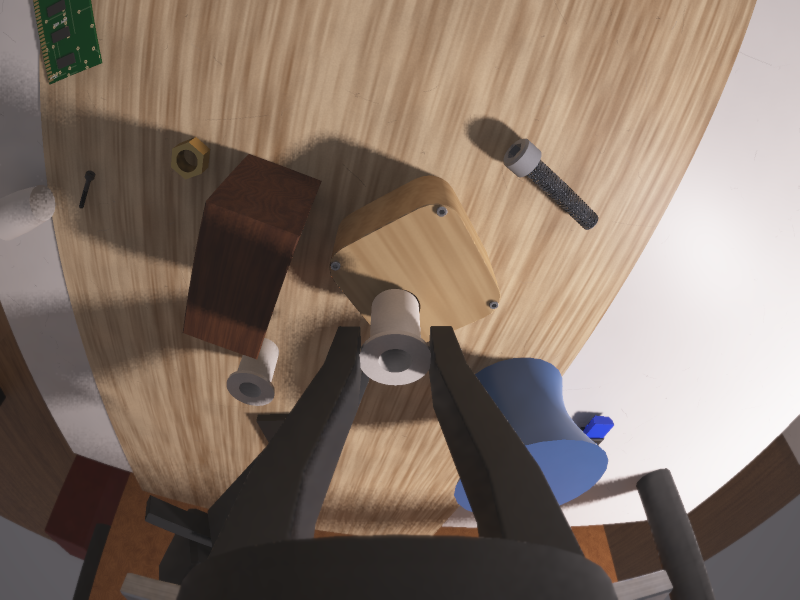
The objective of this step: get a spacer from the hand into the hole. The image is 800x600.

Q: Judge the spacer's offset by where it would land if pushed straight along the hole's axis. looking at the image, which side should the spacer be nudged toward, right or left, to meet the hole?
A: right
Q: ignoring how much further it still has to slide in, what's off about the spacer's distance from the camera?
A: it's too close
